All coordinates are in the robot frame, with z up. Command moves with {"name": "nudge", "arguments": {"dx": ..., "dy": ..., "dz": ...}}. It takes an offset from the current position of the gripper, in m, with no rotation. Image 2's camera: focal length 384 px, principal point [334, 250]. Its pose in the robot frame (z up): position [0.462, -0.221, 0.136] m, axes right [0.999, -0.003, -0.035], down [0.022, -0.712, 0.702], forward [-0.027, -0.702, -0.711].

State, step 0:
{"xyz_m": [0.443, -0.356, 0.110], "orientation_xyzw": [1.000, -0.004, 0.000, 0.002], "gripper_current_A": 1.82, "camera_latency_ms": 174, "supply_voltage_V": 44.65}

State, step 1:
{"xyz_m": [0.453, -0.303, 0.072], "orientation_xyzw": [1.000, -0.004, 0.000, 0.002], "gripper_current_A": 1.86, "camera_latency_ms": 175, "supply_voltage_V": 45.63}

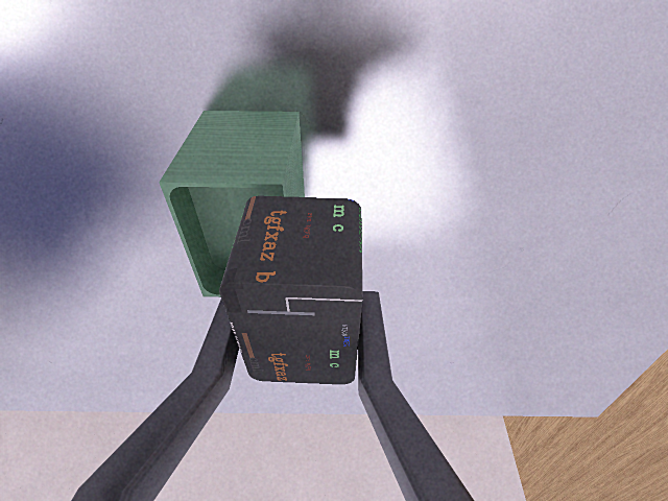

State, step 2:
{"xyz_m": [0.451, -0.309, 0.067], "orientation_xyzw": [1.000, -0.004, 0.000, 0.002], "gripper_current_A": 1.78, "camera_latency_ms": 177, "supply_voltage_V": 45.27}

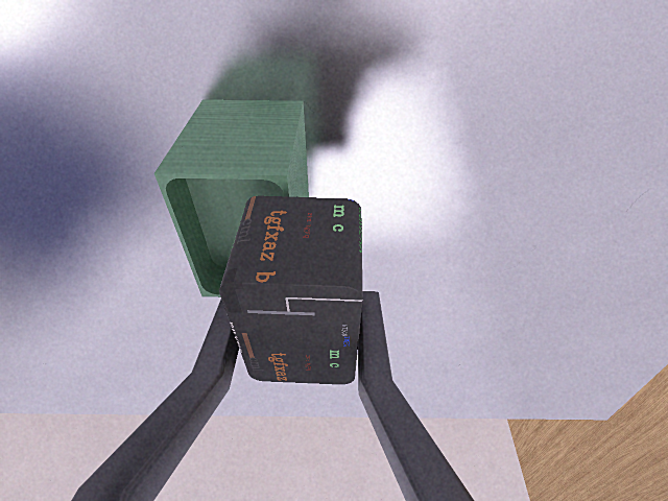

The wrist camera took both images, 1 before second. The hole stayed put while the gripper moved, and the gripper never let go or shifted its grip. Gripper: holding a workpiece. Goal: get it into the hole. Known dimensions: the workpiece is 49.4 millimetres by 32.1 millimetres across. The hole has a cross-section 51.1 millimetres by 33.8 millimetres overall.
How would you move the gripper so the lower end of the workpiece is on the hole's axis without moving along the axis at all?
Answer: {"name": "nudge", "arguments": {"dx": -0.023, "dy": 0.001, "dz": 0.000}}
